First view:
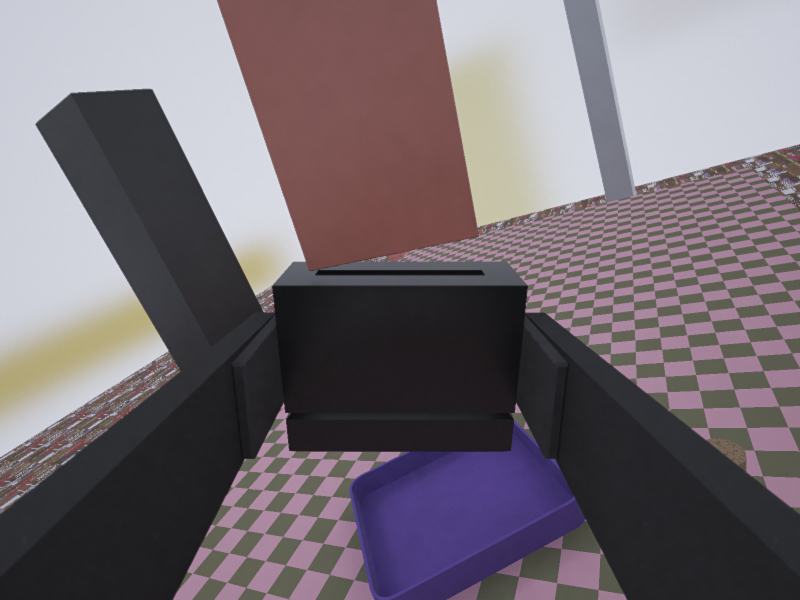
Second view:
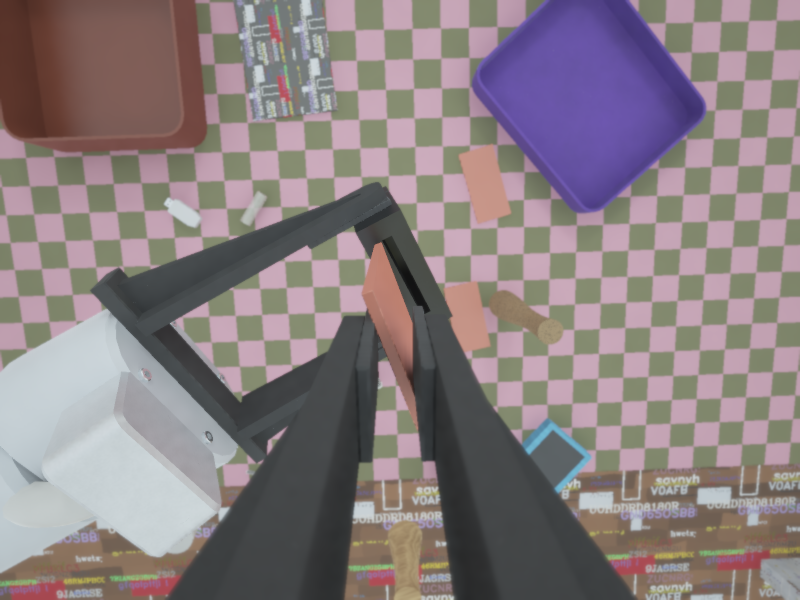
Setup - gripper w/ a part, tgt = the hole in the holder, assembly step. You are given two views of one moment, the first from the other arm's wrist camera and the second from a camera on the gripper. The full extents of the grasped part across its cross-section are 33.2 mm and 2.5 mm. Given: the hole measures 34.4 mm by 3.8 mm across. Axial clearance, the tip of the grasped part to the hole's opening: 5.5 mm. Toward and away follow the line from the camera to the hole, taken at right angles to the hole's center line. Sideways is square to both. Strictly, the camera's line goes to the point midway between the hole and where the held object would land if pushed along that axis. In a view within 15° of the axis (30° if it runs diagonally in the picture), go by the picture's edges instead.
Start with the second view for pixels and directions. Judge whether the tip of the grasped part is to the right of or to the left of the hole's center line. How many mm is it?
6 mm left
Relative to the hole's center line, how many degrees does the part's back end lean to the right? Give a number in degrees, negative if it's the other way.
-3.9
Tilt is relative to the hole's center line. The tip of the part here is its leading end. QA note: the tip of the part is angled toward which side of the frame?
Right
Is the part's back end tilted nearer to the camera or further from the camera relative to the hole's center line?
nearer
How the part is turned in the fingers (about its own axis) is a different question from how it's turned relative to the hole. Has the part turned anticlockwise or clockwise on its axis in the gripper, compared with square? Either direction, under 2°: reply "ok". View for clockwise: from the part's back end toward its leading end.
anticlockwise
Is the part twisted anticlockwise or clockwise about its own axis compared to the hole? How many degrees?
6.3° clockwise
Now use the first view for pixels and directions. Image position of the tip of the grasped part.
(391, 252)
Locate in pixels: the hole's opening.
(400, 272)
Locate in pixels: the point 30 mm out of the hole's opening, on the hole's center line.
(400, 115)
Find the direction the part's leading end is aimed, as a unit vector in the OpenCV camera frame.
[0.24, 0.90, 0.37]
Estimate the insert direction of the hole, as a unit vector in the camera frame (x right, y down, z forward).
[0.00, 0.94, 0.34]
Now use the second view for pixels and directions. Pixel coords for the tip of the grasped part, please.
(394, 287)
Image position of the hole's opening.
(407, 277)
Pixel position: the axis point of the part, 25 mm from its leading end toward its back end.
(395, 307)
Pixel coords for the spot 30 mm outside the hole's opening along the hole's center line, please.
(424, 316)
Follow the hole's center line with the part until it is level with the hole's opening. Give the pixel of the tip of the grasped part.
(392, 280)
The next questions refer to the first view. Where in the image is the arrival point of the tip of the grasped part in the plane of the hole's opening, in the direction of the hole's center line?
(392, 280)
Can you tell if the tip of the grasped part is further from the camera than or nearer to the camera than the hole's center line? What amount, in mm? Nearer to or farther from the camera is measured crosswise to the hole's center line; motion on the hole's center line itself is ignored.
5 mm nearer
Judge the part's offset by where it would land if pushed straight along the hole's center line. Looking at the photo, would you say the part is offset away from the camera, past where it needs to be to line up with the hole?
No
